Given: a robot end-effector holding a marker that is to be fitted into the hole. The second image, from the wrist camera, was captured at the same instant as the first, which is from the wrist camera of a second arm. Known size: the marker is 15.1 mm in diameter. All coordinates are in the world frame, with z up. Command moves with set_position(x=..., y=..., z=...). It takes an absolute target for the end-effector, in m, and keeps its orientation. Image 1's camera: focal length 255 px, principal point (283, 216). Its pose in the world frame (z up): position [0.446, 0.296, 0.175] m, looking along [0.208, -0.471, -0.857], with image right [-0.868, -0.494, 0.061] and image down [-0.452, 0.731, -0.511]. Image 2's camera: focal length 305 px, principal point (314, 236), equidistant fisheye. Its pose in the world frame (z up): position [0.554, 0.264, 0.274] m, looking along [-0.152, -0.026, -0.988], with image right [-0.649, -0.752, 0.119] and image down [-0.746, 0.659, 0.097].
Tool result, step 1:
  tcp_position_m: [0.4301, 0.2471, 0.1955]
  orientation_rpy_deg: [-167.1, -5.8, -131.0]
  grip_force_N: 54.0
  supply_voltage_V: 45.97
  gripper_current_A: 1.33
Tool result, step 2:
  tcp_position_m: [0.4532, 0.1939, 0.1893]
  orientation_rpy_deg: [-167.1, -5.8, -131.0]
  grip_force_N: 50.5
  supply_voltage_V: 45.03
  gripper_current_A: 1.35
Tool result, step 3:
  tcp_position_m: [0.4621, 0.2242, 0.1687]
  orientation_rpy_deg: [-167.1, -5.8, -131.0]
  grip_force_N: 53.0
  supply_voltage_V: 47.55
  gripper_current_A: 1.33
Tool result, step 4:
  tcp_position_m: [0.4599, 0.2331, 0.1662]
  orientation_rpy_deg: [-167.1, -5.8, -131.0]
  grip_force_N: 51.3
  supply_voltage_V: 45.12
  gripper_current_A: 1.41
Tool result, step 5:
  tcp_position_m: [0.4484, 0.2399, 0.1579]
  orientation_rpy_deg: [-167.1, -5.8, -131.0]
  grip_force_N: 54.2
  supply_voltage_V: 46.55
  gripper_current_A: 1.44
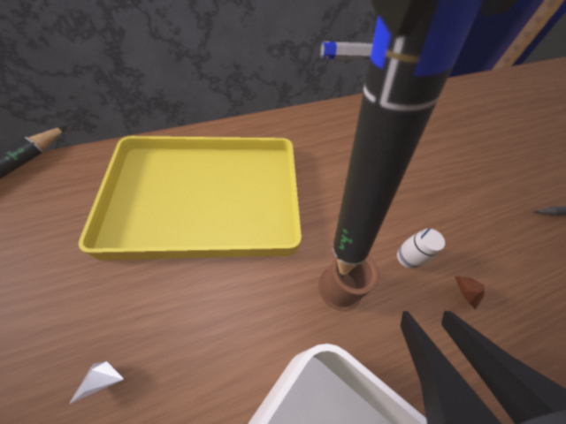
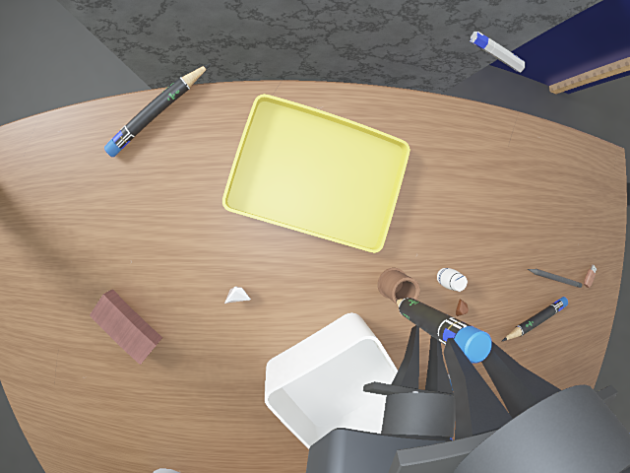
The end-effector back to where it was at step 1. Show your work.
Now at [0.4484, 0.2399, 0.1579]
Move by [-0.0183, 0.0072, 0.0376]
x: 0.4484 - 0.0183 = 0.4301
y: 0.2399 + 0.0072 = 0.2471
z: 0.1579 + 0.0376 = 0.1955
Final answer: set_position(x=0.4301, y=0.2471, z=0.1955)
